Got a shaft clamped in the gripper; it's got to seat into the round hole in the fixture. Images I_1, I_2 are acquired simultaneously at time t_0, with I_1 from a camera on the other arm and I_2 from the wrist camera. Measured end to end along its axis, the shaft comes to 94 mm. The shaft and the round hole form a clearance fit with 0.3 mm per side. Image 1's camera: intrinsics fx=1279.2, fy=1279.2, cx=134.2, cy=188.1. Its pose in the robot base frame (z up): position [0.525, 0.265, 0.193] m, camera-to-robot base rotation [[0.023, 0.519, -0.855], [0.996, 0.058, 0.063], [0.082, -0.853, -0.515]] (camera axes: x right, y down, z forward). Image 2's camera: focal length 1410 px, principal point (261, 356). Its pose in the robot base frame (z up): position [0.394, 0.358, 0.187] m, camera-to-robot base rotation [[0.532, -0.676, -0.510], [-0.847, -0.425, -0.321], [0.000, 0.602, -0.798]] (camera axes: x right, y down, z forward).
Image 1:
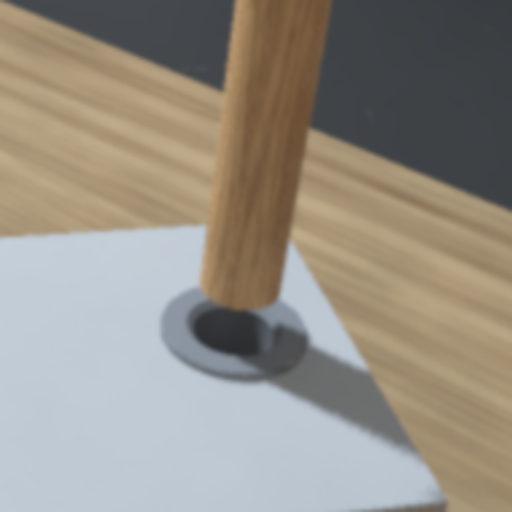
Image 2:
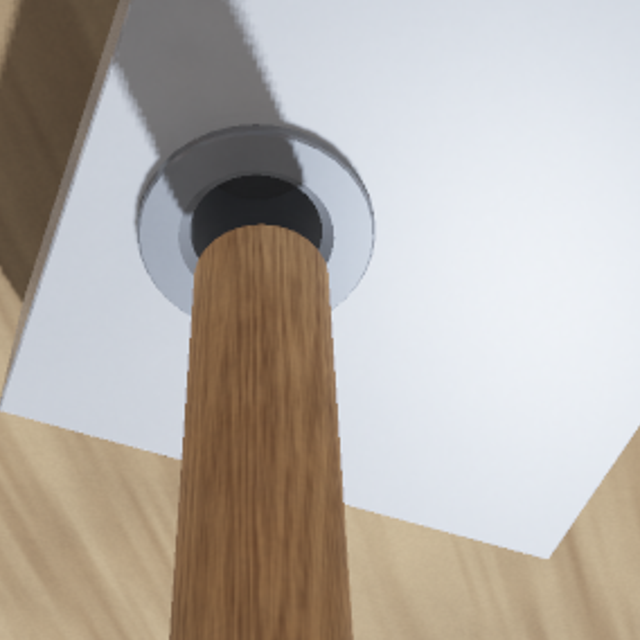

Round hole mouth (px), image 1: (234, 326)
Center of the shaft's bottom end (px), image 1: (240, 285)
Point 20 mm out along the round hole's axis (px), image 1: (246, 247)
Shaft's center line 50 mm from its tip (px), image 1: (273, 68)
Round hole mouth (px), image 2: (256, 238)
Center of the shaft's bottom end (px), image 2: (261, 282)
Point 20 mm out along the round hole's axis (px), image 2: (255, 327)
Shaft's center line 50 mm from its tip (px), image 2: (261, 571)
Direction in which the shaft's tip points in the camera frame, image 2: [0.00, -0.60, 0.80]
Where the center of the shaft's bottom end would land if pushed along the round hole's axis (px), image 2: (261, 235)
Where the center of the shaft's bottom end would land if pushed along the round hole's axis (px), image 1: (233, 328)
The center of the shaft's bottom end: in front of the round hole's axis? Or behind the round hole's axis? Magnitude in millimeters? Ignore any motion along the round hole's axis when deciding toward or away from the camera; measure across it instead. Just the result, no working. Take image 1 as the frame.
In front, 1 mm
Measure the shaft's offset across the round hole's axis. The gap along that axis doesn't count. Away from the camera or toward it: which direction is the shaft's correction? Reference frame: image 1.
Away from the camera.
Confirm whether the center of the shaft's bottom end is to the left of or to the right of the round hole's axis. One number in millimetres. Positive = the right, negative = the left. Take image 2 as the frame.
1
